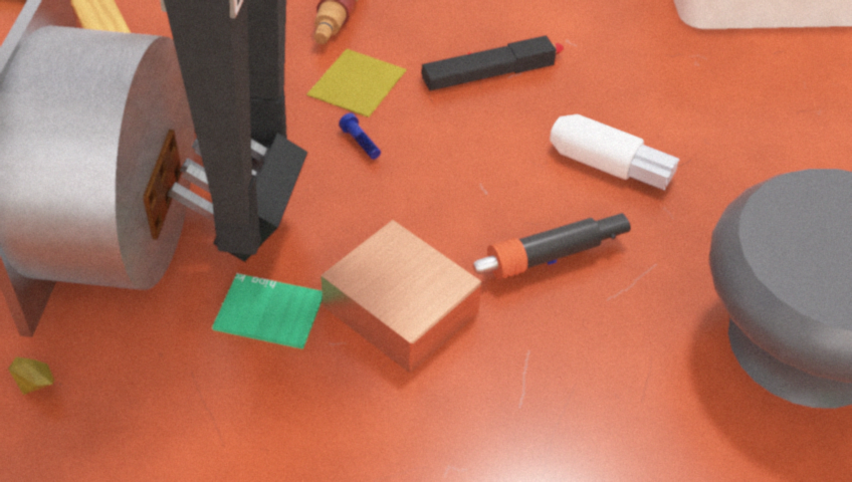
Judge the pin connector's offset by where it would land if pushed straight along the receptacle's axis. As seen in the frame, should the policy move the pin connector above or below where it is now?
Below
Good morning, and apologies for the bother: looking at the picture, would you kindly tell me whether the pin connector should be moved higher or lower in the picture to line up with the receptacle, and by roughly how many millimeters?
Lower, by 11 mm
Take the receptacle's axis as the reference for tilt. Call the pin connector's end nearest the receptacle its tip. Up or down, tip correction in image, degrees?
Down 26°
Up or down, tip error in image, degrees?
Up 26°
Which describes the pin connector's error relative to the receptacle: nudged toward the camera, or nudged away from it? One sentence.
It's nudged away from the camera.
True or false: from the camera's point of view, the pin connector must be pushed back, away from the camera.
False
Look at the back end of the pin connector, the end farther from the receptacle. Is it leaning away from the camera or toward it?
Away
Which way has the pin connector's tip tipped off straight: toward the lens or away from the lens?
Toward the lens, by 22°.
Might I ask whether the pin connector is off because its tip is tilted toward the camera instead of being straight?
Yes
